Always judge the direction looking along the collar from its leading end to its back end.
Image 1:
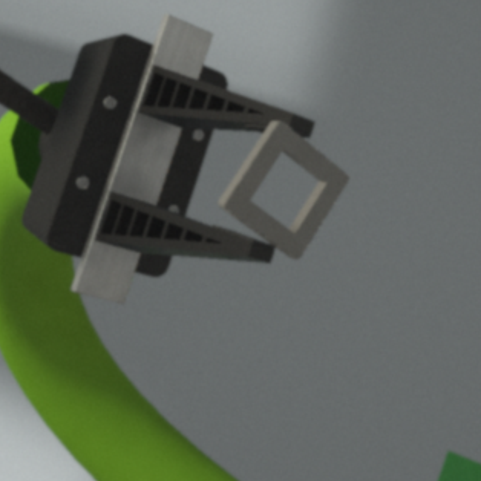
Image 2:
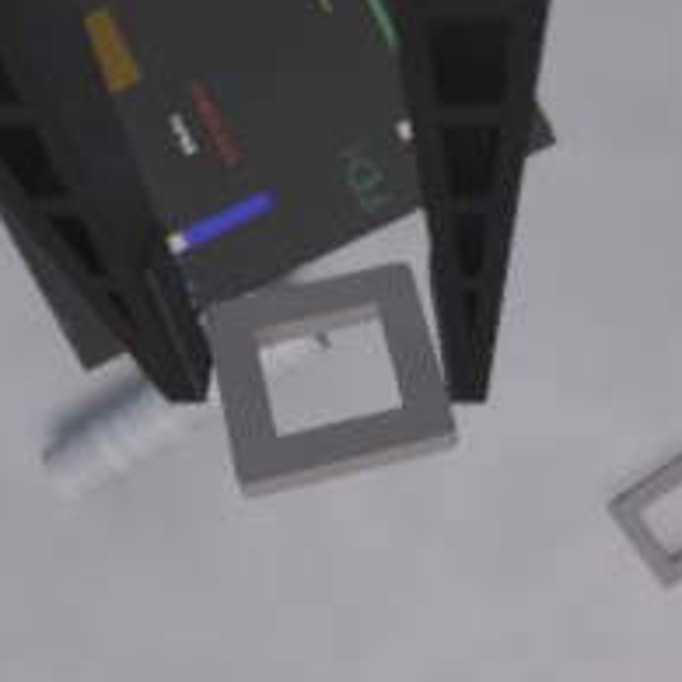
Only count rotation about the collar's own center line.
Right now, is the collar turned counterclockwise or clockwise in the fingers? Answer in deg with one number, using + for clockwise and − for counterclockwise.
+17

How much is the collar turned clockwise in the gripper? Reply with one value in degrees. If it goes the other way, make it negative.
+17
